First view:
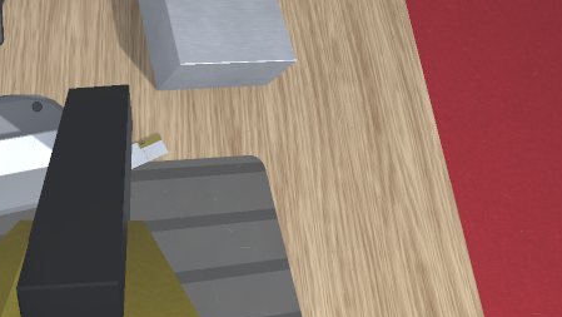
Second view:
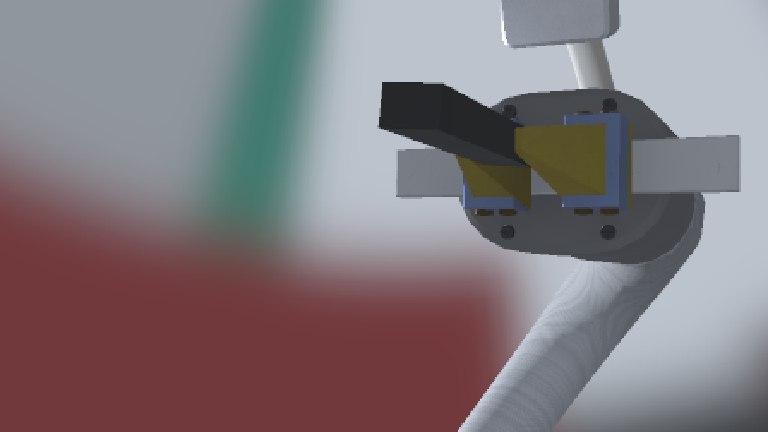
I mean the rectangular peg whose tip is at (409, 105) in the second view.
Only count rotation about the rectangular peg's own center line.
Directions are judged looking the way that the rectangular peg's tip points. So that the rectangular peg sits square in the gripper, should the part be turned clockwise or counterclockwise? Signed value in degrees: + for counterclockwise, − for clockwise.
-5

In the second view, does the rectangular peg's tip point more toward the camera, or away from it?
toward
